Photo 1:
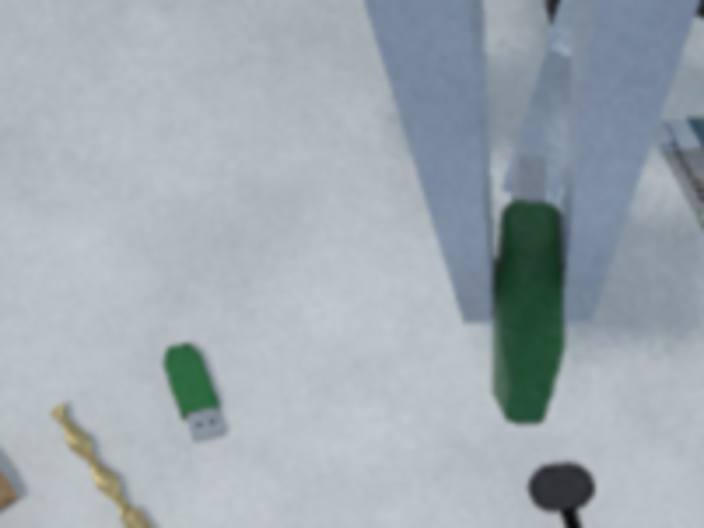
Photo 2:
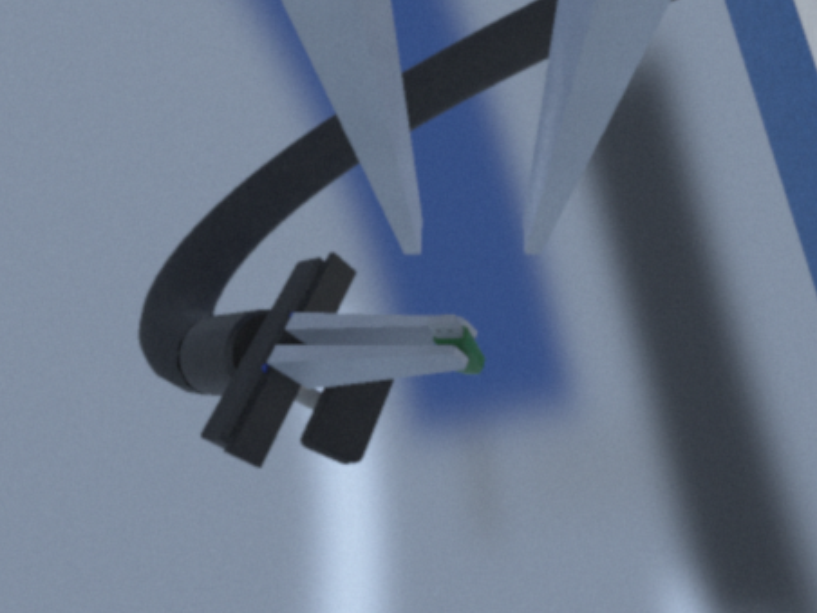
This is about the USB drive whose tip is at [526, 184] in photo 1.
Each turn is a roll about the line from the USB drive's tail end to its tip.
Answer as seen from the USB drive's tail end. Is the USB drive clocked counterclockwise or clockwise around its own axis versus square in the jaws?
Clockwise
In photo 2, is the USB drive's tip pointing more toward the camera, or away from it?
Toward
